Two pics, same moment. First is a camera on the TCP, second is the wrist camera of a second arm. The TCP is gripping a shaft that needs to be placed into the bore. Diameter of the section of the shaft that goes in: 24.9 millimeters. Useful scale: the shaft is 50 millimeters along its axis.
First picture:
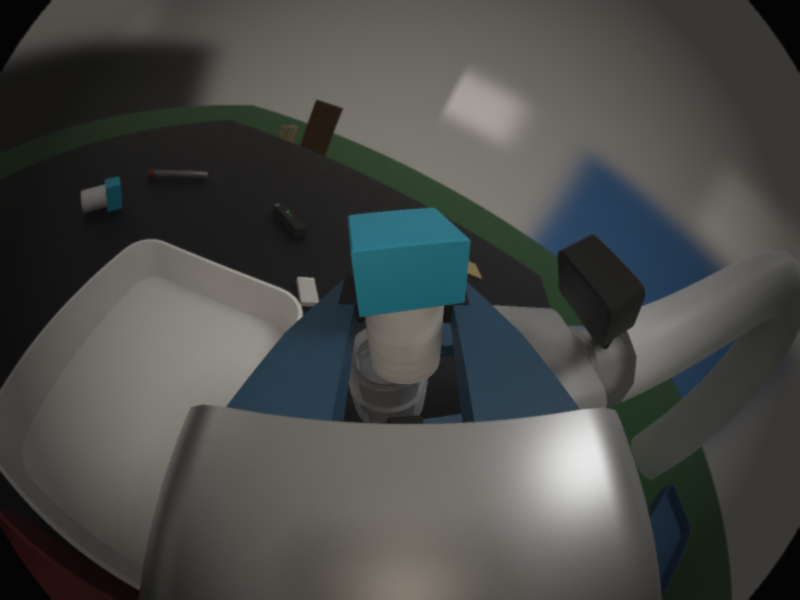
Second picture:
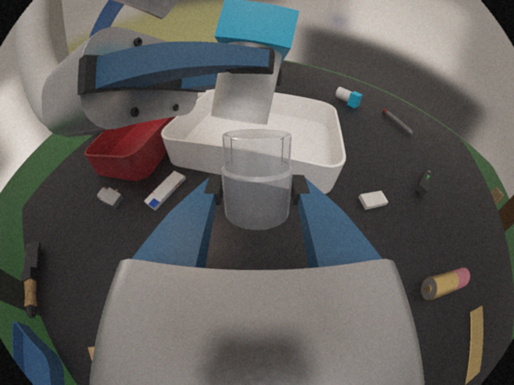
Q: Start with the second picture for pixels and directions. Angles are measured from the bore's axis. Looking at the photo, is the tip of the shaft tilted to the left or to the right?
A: To the left.
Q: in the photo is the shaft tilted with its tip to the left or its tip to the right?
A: left
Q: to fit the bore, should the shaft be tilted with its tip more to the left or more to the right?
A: right
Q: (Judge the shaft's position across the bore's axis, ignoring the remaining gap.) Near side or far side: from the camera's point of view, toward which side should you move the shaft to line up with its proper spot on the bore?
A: Far side
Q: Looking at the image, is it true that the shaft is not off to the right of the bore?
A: Yes
